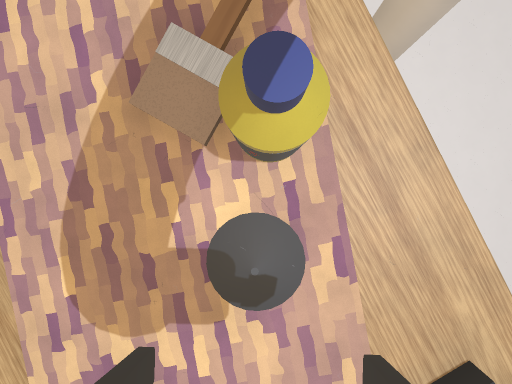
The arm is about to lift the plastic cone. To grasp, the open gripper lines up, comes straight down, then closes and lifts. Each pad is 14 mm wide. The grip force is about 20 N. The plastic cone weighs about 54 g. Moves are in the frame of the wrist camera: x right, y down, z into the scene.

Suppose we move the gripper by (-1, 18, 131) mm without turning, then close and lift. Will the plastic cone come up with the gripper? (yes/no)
no

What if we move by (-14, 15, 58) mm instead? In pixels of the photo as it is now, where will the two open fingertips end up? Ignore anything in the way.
(160, 340) and (307, 345)

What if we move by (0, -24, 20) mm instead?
(167, 291) and (349, 297)

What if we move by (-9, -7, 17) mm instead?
(145, 329) and (331, 336)
